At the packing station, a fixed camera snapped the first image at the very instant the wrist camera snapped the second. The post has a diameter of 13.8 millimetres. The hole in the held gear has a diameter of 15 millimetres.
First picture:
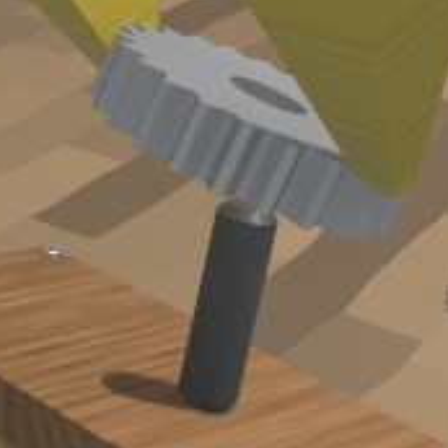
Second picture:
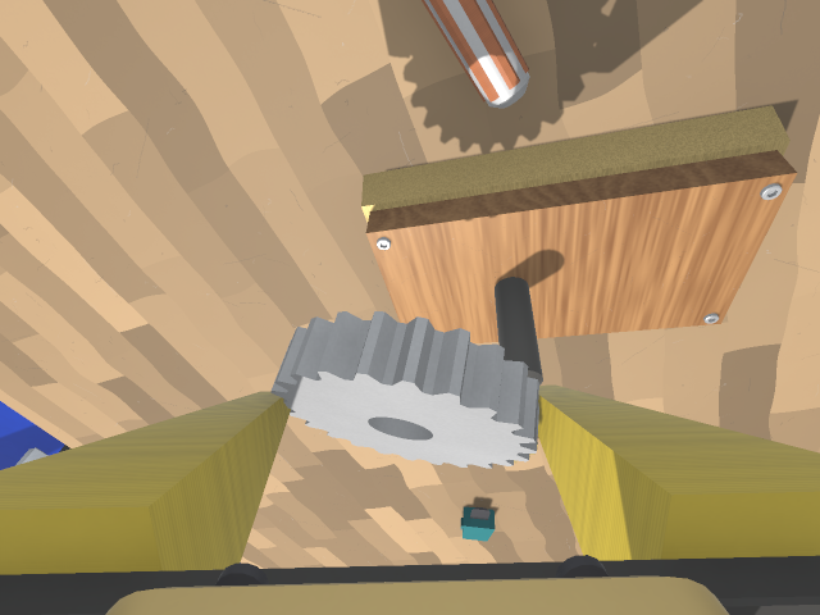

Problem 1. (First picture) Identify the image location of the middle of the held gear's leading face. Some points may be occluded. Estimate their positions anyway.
[239, 156]

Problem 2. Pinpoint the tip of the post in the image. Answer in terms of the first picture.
[249, 205]

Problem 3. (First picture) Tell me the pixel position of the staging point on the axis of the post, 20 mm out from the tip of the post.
[269, 118]

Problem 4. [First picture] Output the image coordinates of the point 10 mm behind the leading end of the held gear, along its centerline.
[262, 107]

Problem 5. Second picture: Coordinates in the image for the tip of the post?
[523, 385]

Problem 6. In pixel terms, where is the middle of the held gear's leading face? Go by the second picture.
[411, 377]

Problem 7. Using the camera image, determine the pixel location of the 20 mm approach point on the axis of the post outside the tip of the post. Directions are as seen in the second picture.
[529, 441]

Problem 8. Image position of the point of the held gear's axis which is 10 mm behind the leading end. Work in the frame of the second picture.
[402, 418]

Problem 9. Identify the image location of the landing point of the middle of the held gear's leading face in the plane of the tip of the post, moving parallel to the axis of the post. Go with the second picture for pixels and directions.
[416, 302]

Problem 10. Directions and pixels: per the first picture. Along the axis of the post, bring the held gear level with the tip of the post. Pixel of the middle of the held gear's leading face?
[212, 279]

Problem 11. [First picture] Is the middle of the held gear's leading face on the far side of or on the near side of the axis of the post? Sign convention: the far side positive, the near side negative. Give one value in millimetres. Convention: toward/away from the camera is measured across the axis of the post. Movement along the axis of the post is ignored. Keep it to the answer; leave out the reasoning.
-55

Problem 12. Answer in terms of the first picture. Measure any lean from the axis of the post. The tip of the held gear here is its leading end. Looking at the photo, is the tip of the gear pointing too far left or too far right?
It's pointing too far left.

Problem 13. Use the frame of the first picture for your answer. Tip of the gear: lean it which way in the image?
Right

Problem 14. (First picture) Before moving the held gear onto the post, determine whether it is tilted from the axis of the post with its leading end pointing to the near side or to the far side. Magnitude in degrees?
0°

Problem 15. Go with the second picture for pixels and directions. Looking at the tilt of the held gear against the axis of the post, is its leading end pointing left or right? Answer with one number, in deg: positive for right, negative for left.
10

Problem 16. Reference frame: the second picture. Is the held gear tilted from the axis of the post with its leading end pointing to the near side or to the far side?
Near side
